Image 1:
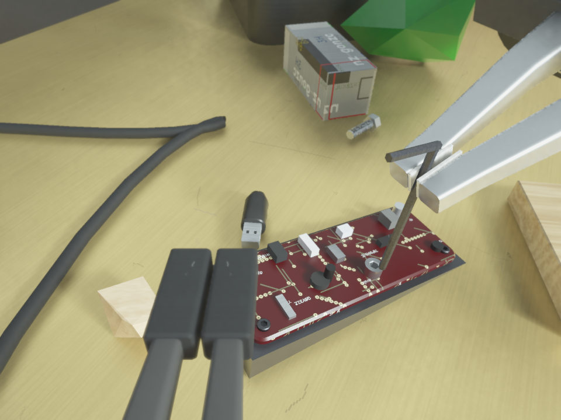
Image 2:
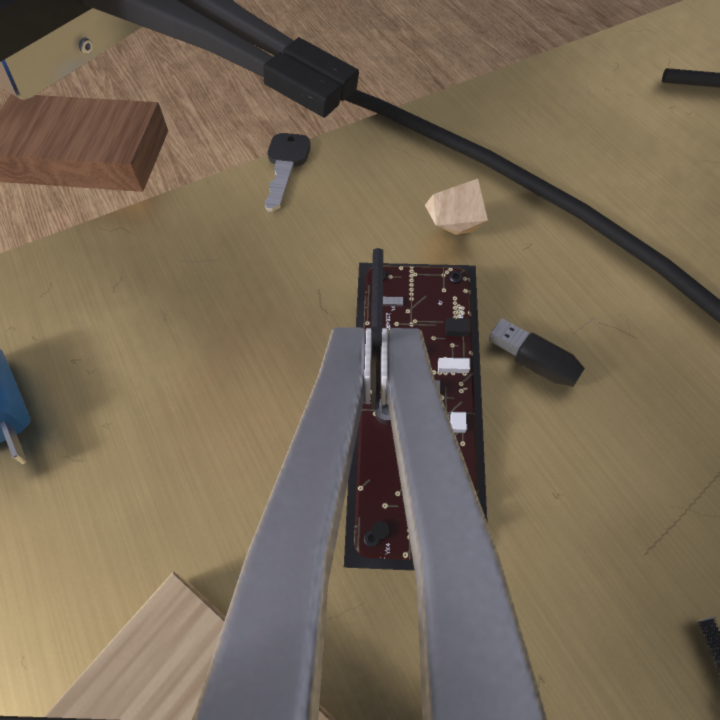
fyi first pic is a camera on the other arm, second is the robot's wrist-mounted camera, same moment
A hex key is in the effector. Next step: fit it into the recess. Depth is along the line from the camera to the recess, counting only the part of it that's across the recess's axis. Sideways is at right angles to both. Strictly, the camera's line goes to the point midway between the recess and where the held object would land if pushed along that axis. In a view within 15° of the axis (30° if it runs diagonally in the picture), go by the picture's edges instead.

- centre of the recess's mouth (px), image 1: (374,264)
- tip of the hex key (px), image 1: (381,268)
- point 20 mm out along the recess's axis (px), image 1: (388,230)
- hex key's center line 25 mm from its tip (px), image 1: (401,223)
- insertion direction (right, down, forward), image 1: [-0.14, 0.75, 0.64]
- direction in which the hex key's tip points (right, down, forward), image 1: [-0.14, 0.75, 0.64]
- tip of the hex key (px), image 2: (375,405)
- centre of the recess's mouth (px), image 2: (387,408)
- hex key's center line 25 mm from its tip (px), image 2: (376,377)
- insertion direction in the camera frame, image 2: [0.02, 0.41, 0.91]
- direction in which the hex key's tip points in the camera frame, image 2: [0.02, 0.41, 0.91]
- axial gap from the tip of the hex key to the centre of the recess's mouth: 2.0 mm
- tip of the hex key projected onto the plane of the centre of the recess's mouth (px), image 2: (375,408)
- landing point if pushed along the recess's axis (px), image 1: (380,271)
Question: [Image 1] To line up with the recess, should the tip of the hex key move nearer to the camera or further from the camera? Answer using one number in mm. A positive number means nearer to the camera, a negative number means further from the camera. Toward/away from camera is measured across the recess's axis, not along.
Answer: -2.2
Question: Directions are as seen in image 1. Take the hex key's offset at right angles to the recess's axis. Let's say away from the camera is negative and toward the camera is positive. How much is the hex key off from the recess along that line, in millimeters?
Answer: +2.2 mm
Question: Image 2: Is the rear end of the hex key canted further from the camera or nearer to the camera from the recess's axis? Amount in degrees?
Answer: 0 degrees
